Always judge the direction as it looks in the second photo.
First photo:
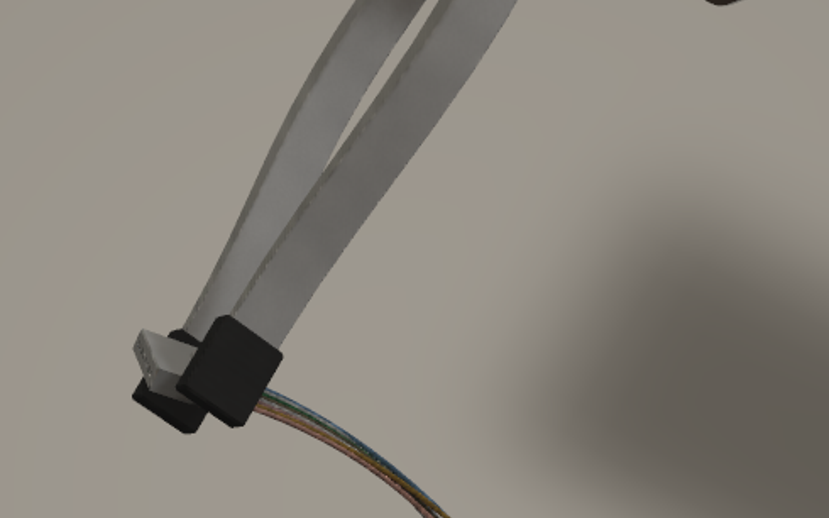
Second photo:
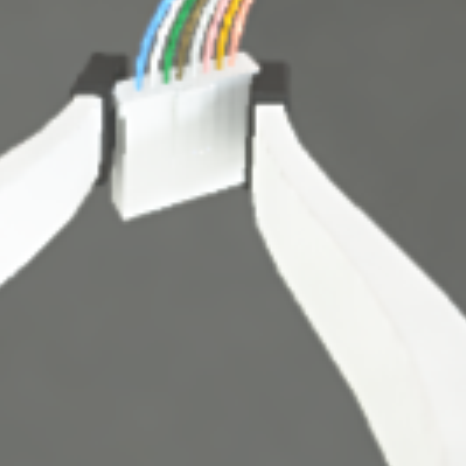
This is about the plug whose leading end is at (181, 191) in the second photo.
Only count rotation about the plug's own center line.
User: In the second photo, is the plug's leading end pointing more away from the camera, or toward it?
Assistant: Away
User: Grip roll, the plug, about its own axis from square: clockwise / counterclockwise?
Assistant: Counterclockwise
